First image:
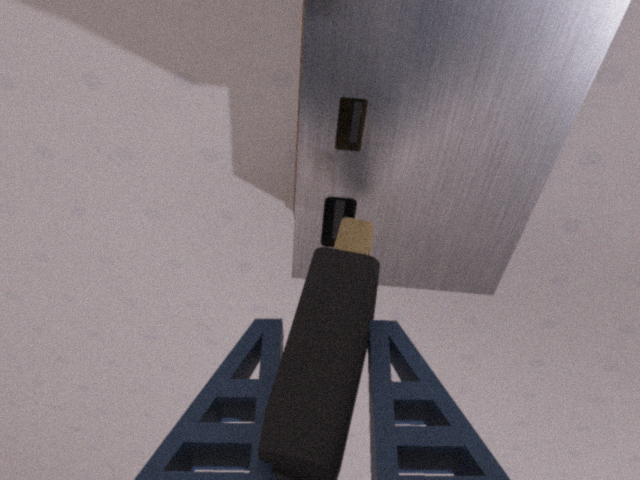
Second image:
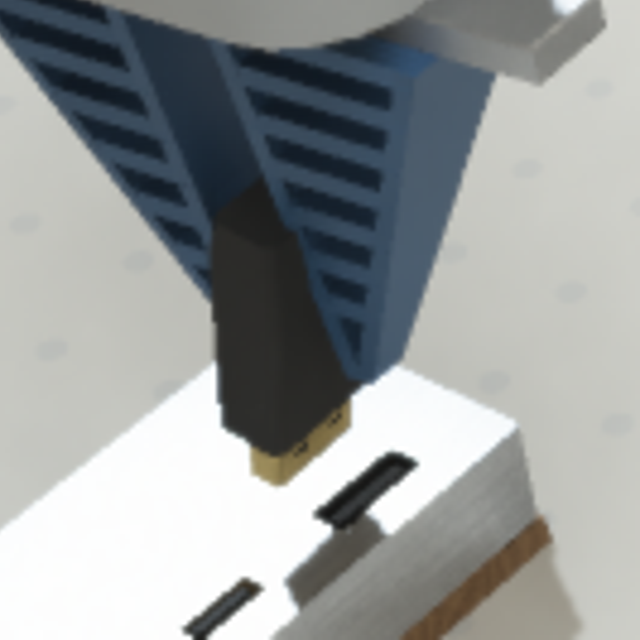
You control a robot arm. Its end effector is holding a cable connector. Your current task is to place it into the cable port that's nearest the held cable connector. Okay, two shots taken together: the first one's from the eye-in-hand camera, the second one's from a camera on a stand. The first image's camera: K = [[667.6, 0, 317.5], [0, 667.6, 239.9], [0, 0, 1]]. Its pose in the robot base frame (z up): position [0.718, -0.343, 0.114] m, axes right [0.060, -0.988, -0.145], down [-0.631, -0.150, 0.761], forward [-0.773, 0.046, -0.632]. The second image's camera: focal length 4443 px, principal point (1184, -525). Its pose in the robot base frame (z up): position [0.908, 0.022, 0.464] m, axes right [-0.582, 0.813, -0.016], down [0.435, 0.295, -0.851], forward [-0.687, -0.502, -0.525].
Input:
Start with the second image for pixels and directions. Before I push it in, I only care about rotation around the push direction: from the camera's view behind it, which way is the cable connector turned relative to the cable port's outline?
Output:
Counterclockwise
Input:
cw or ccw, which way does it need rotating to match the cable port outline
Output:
cw
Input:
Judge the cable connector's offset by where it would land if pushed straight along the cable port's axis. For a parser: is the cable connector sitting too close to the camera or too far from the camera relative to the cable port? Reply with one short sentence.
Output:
It is too close to the camera.
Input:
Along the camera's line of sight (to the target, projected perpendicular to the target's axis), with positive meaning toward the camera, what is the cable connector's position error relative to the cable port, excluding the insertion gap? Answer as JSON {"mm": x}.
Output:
{"mm": 1.0}
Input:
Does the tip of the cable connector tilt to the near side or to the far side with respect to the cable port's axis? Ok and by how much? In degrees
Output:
6.8° to the far side
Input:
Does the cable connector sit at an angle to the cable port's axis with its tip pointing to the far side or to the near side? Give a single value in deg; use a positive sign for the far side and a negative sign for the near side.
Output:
6.8
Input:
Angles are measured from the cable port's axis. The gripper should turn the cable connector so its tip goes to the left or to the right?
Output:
So the tip goes to the right.
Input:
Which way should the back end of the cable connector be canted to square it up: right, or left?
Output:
It should be canted left.
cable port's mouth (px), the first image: (338, 223)
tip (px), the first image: (356, 244)
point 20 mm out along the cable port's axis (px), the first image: (333, 301)
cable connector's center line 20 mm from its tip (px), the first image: (333, 331)
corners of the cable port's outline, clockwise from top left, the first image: (325, 195), (357, 198), (350, 248), (320, 246)
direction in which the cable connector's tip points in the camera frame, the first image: [0.23, -0.77, 0.60]
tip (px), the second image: (302, 449)
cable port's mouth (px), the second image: (366, 489)
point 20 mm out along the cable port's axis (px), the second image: (341, 377)
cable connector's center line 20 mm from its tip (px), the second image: (297, 343)
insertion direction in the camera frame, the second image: [0.08, 0.87, 0.48]
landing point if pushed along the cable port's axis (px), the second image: (315, 507)
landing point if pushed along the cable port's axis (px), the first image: (357, 204)
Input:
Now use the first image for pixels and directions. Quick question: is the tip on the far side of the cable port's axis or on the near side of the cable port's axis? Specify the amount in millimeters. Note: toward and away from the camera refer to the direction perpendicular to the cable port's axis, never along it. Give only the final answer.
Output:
6.2 mm to the near side
